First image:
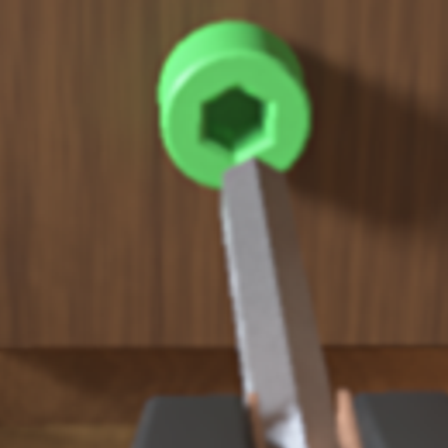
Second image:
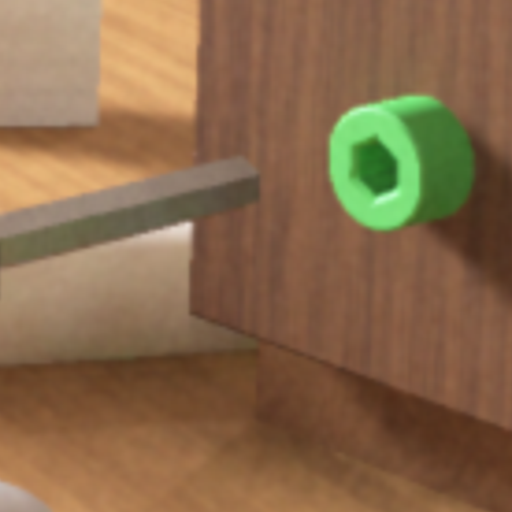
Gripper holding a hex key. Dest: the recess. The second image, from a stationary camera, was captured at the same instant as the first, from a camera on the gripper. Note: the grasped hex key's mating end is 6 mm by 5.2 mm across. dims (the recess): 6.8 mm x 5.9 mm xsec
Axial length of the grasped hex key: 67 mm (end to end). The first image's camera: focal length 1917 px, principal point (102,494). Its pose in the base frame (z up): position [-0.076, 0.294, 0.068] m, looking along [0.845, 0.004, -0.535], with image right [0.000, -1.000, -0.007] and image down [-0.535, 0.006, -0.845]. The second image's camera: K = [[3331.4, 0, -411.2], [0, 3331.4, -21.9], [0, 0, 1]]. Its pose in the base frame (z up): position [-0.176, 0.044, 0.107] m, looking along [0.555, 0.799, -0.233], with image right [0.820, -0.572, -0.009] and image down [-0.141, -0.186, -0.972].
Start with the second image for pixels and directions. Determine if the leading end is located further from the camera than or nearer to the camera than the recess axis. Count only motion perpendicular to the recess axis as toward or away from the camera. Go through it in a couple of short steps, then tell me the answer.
The second image: leading end at (243,182), recess at (374,169)
The first image: leading end at (252,186), recess at (236,123)
Let g be the gap along the axis, d the offset away from the second image's camera, and s the offset downward in the second image
s ≈ -2.1 mm
In the second image it looks 13.4 mm out along the axis: 0.7 g + 0.72 d = 13.4
In the first image it looks 0.4 mm across the axis (right is positive): -0.97 d + 0.23 s = 0.4
Solving: g = 20.1 mm, d = -0.9 mm
Final answer: Nearer
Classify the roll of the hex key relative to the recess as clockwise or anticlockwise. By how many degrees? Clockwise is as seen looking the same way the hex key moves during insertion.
1° anticlockwise
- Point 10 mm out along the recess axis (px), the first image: (243,165)
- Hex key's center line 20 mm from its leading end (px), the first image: (270,293)
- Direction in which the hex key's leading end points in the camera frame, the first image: [0.00, -0.53, 0.84]
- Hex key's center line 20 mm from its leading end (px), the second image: (105,216)
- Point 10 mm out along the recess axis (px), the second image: (310,186)
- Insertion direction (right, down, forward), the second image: [0.82, -0.14, 0.55]
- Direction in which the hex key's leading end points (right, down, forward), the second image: [0.82, -0.14, 0.56]
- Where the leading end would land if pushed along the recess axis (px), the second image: (375,149)
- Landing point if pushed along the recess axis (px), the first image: (237,99)
